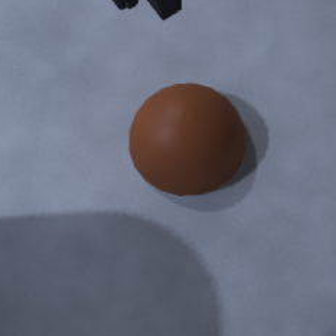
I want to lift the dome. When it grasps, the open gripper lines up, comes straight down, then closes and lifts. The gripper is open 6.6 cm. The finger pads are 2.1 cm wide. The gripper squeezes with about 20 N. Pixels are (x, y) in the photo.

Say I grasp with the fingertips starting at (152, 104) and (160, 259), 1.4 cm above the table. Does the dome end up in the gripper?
No.
